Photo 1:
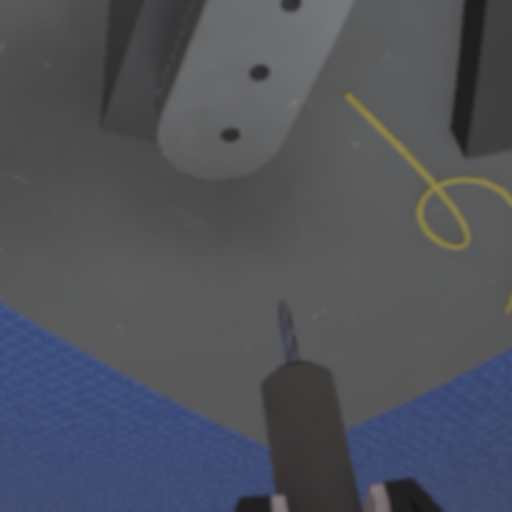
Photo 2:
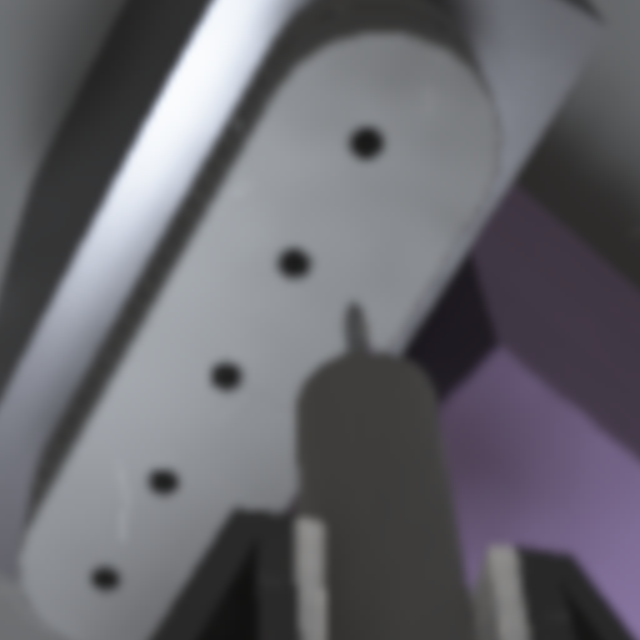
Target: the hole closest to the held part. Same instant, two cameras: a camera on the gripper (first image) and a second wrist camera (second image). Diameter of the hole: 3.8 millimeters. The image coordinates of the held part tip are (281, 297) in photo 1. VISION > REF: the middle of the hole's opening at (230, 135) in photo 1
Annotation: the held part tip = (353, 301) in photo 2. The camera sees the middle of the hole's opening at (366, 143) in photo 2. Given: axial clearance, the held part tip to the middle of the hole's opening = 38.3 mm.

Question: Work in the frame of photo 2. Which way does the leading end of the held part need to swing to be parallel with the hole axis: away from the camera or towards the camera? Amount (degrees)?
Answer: Away, 2 degrees
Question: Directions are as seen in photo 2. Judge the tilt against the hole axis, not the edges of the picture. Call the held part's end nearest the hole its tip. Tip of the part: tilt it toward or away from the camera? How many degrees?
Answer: Away, 2°
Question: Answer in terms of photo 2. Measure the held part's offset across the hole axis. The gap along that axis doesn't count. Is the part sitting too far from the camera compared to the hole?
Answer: No
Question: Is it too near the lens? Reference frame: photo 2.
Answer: Yes
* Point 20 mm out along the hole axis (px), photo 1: (242, 210)
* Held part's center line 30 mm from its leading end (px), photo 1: (312, 471)
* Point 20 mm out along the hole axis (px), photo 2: (383, 224)
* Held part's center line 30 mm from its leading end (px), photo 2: (378, 532)
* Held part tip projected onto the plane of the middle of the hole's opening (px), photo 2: (328, 128)
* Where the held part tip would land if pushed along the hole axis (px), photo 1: (251, 137)
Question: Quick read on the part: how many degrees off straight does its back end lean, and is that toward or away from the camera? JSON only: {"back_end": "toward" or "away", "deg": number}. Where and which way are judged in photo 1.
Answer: {"back_end": "toward", "deg": 2}
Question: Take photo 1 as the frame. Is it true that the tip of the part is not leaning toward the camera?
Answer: Yes
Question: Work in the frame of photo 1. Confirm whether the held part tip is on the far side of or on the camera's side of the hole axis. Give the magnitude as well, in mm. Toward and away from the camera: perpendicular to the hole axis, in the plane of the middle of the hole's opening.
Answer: Far side, 1.6 mm
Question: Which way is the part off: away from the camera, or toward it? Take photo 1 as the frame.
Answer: away
